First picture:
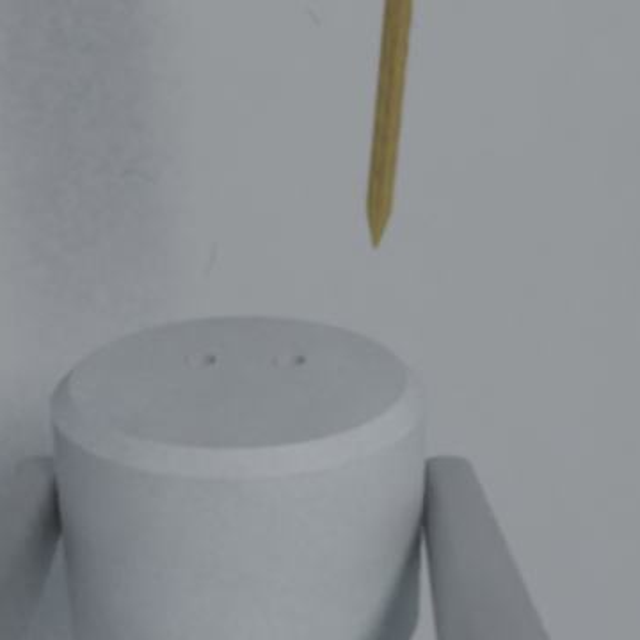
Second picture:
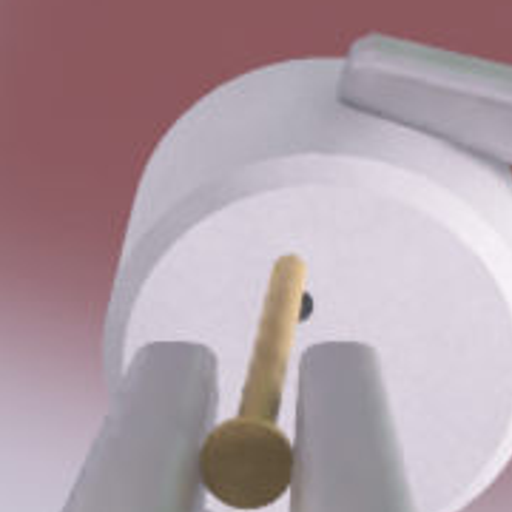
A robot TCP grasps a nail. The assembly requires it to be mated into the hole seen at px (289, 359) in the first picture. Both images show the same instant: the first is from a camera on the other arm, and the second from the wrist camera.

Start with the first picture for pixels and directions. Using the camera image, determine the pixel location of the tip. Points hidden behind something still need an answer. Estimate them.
(375, 248)
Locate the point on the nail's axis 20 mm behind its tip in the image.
(395, 40)
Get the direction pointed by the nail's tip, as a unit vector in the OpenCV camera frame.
[-0.08, 0.91, 0.41]
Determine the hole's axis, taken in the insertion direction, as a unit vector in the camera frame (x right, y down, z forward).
[0.00, 0.88, 0.47]
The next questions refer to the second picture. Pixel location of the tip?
(292, 255)
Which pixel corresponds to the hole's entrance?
(294, 305)
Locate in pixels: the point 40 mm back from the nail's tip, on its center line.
(249, 451)
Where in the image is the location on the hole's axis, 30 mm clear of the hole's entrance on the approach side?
(280, 477)
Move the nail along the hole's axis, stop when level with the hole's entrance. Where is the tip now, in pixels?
(297, 203)
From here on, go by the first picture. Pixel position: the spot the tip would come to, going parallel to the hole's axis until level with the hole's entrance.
(373, 349)
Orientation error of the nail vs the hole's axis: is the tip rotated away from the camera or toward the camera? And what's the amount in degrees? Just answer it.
toward, 4 degrees
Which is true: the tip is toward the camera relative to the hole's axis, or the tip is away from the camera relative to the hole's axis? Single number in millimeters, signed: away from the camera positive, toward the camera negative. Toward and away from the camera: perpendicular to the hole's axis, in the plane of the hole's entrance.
2.8
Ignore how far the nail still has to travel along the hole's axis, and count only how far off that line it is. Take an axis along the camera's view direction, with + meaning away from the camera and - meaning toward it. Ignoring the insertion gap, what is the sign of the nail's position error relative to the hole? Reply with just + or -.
+
